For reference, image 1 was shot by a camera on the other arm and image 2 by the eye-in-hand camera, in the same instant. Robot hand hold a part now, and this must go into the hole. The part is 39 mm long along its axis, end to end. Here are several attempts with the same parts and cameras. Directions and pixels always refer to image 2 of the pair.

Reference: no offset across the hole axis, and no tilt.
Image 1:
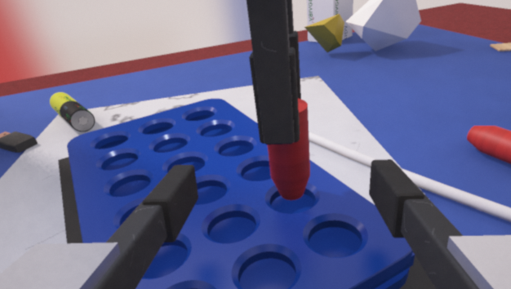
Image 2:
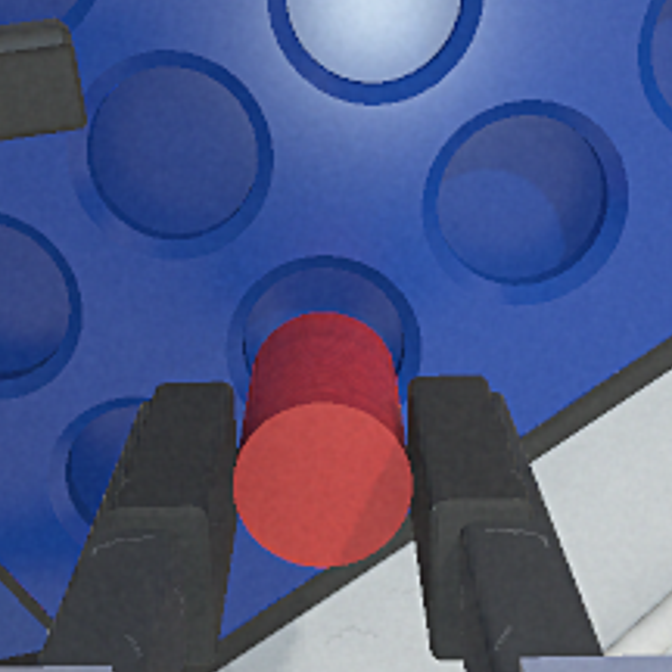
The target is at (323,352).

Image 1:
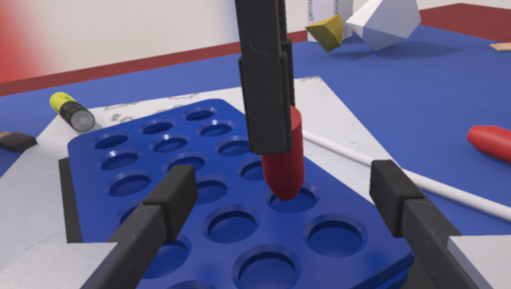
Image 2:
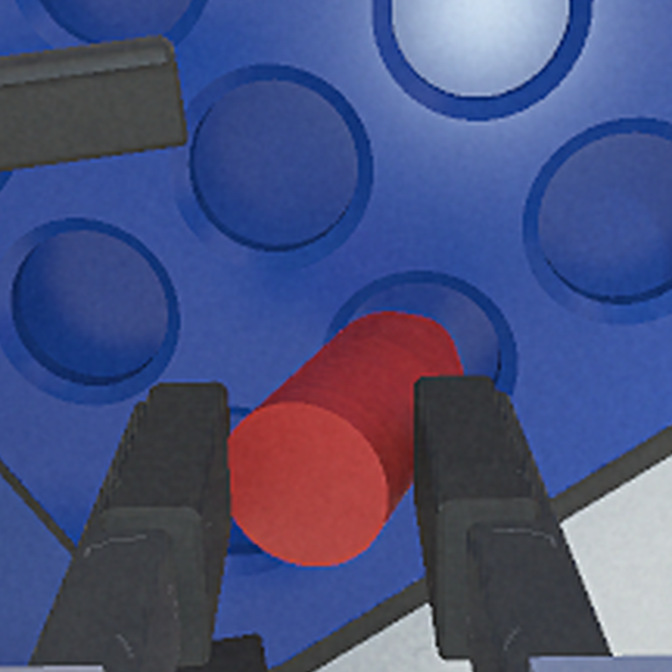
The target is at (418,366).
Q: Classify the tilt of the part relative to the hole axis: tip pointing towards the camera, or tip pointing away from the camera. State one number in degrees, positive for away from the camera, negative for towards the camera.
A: -1.2

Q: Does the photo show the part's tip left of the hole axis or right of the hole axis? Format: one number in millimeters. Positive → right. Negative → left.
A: -0.3

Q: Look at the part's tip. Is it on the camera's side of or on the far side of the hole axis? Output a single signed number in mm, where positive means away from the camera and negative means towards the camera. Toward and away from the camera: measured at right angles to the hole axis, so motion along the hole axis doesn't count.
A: -2.1
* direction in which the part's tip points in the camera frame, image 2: [0.35, -0.37, 0.86]
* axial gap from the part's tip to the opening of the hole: 2.3 mm

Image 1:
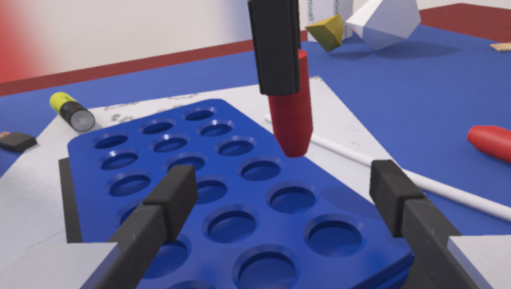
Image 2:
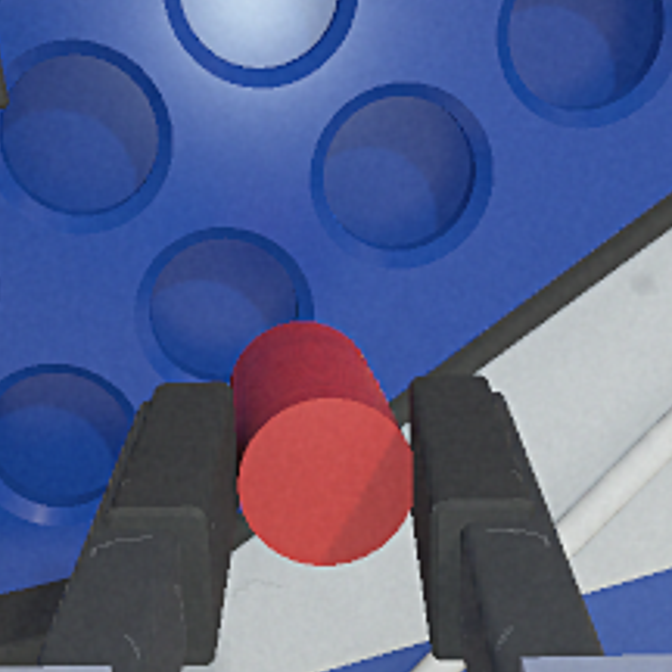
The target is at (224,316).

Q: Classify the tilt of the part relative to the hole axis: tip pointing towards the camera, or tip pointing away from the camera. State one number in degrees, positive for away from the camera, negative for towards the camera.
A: 2.7

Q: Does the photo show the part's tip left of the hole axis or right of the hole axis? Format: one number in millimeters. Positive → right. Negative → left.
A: 7.4

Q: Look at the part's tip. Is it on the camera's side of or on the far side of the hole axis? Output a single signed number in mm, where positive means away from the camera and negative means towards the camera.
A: 3.0
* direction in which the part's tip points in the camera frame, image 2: [-0.08, -0.33, 0.94]
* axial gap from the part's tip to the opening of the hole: 16.8 mm

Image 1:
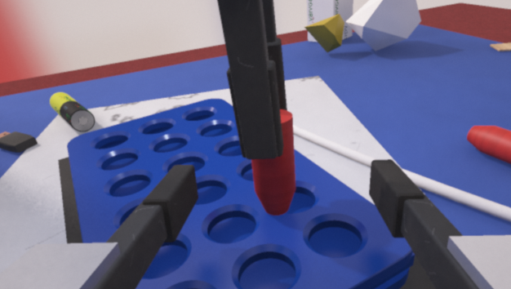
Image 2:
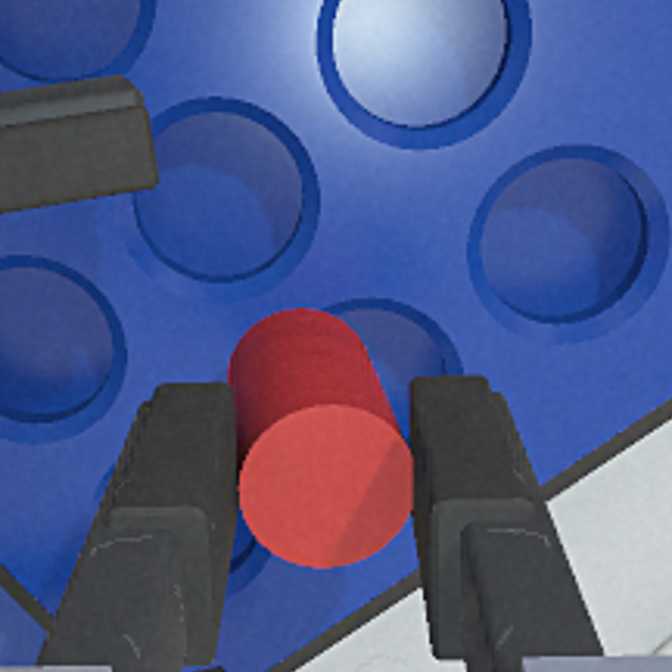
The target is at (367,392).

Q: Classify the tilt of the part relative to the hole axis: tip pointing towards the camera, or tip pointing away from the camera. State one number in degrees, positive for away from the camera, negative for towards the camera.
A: -1.3

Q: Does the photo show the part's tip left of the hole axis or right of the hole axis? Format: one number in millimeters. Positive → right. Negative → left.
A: -8.2

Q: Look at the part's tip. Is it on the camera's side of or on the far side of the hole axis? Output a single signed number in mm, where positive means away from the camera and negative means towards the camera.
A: -6.5
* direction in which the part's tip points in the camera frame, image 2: [-0.08, -0.39, 0.92]
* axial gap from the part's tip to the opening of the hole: 0.5 mm

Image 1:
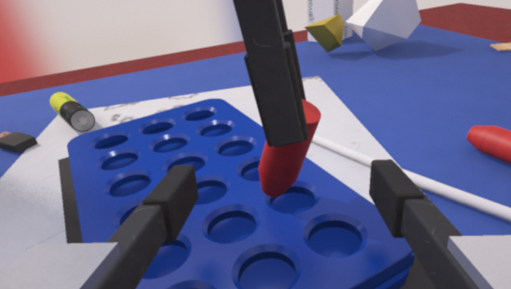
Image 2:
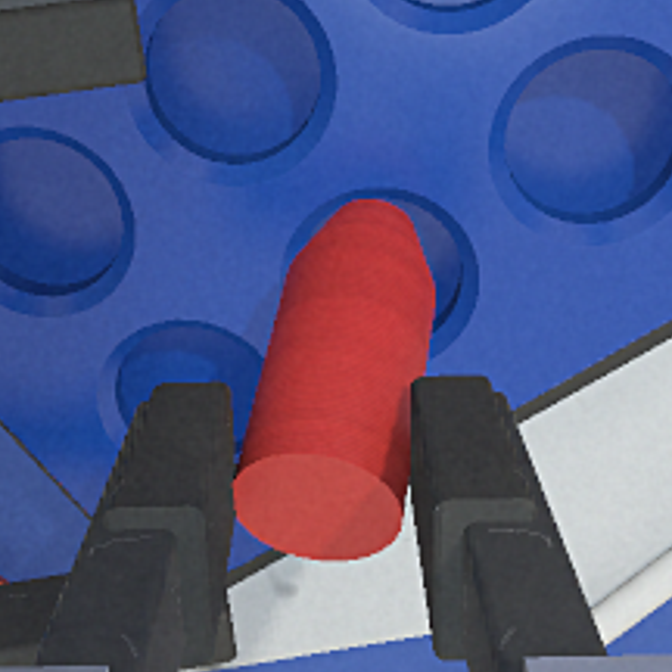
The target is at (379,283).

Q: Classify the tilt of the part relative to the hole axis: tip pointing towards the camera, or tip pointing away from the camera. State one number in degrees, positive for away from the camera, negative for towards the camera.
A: -19.8

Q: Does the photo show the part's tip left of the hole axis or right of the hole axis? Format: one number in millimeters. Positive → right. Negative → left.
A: -1.0

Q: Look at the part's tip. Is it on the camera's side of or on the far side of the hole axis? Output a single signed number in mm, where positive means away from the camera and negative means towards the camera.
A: -7.8
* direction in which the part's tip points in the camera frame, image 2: [0.17, -0.76, 0.63]
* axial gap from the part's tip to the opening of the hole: 4.5 mm

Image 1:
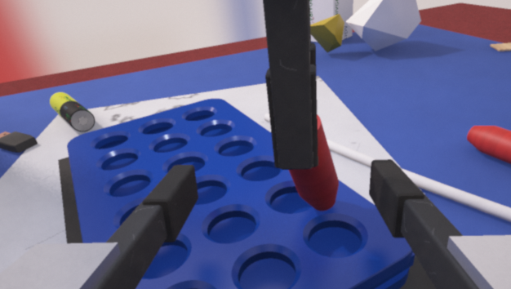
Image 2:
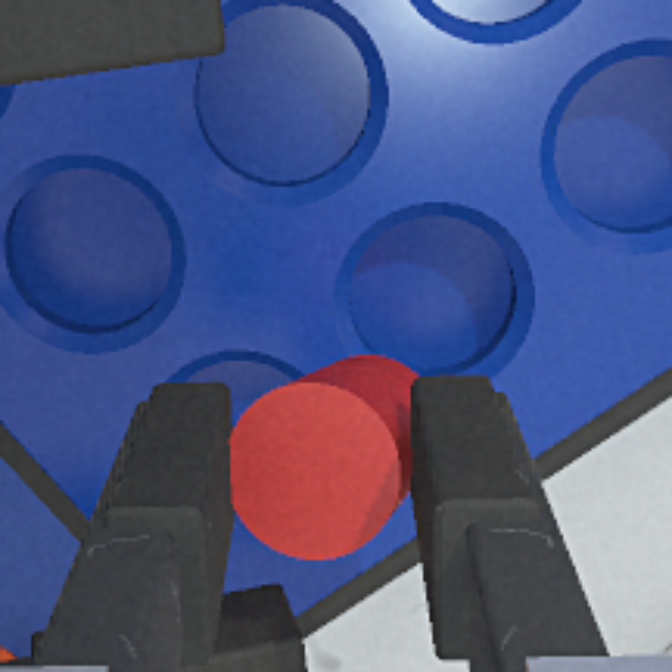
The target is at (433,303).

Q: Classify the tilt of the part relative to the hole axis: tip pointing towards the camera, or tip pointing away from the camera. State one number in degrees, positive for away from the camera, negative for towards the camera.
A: 14.7

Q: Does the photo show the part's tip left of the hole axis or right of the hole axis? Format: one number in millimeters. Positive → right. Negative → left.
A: -8.3

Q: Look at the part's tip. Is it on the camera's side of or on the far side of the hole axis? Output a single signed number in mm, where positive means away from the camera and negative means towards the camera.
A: 11.7
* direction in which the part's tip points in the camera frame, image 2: [0.23, -0.16, 0.96]
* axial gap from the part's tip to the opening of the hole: 1.6 mm
